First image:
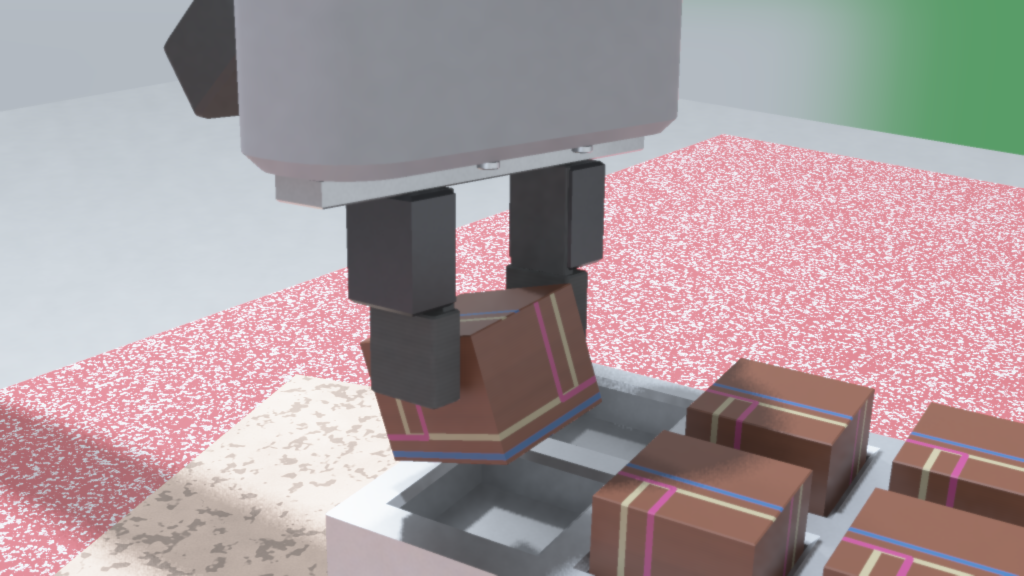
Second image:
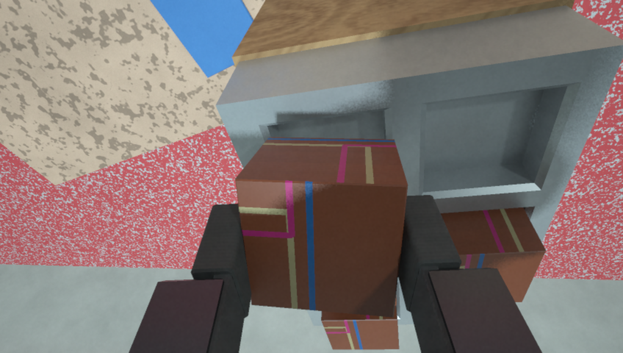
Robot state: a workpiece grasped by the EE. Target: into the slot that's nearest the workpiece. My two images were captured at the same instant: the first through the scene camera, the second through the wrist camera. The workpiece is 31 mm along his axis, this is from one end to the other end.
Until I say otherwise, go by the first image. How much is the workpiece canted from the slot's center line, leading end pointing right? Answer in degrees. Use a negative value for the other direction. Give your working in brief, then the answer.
Leading end at (499,432)
30 mm back along its center line: (466,316)
If it were straight, that would be at (500,318)
The difference has a component of 34.9 px left
At about 4.21 px/mm, that's 34.9 / 4.21 = 8.3 mm
Its back end leans asin(8.3 / 30) = 16° that way, so its leading end points right
So: 16
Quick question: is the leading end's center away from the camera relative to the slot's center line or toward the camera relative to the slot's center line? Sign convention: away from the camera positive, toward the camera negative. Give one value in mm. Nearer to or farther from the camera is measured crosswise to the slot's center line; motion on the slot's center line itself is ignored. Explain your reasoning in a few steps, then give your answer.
The first image: leading end at (499,432), slot at (506,490)
The second image: leading end at (330,193), slot at (332,166)
Let g be the gap along the axis, d the offset away from the first image's camera, and s the offset to the right in the first image
s ≈ -2.0 mm
In the first image it looks 14.0 mm out along the axis: 0.87 g + 0.5 d = 14.0
In the second image it looks 8.6 mm out along the axis: 0.66 g - 0.5 d + 0.57 s = 8.6
Solving: g = 15.5 mm, d = 1.0 mm
So: 1.0
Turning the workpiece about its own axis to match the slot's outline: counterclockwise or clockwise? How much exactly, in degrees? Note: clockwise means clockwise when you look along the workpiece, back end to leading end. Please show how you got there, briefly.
Across its leading end, its midline runs from (448,463) to (545,403)
Matched to the slot, that would run from (457,463) to (536,403)
So it's rolled about 8° clockwise
So: 8° counterclockwise
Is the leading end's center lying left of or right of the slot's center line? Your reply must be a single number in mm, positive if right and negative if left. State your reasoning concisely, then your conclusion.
Leading end at (499,432), slot at (506,490)
Gap along the axis ≈ 15.5 mm
Pushed straight in, it lands at (498,488)
Its miss has a component of 8.1 px left
Scale that way ≈ 4.03 px/mm
Offset = 8.1 / 4.03 = 2.0 mm
So: -2.0
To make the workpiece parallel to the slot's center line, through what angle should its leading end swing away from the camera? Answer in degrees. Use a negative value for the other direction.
10
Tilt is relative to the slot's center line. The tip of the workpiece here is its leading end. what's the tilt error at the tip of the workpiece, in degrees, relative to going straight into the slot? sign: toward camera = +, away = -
+10°
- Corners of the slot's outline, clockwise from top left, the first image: (396,502), (481,439), (611,478), (535,549)
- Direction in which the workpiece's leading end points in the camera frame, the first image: [0.26, 0.95, 0.19]
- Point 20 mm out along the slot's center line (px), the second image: (331,208)
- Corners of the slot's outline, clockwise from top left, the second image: (266,129), (384,113), (389,199), (293,207)
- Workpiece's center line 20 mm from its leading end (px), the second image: (324,228)
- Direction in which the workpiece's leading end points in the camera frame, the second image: [0.13, -0.41, 0.90]
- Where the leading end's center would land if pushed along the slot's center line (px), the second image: (331,162)
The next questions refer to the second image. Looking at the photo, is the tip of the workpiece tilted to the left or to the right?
To the right.
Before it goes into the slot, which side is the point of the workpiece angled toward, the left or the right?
It's angled toward the right.
